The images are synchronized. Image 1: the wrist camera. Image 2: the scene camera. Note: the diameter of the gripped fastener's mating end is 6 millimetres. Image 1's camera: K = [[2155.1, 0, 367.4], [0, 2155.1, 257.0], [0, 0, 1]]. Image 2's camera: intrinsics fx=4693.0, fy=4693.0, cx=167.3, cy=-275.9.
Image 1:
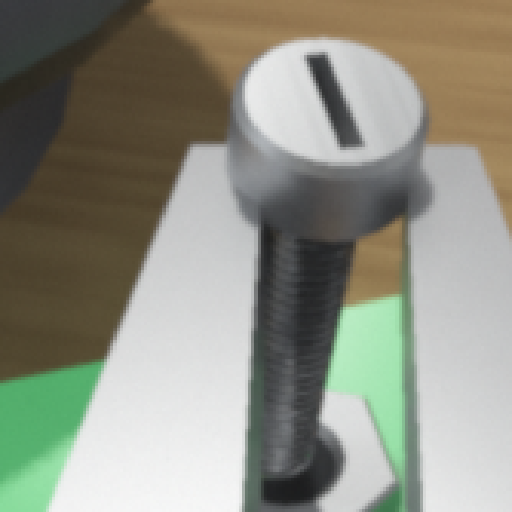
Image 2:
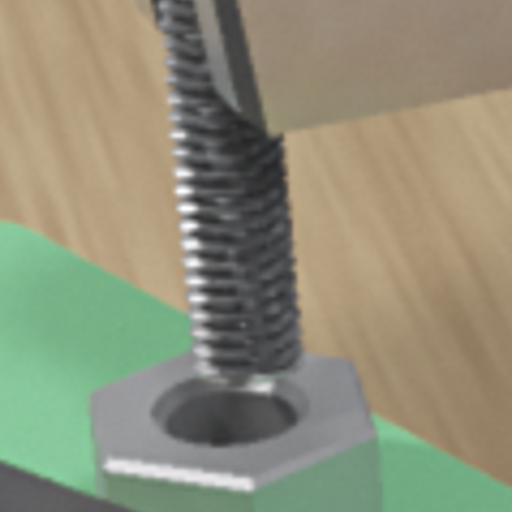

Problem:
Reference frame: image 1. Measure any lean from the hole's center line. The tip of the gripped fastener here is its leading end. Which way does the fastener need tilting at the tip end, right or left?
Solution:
Right

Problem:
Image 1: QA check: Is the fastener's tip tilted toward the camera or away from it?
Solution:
The tip is tilted 2° away from the camera.

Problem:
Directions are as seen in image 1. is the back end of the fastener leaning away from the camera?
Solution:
no

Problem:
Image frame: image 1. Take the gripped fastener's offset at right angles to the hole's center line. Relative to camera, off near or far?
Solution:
Near

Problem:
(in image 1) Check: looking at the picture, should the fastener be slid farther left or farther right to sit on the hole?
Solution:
Farther right

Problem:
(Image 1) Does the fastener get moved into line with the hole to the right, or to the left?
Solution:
right

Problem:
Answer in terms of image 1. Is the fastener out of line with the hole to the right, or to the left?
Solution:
left
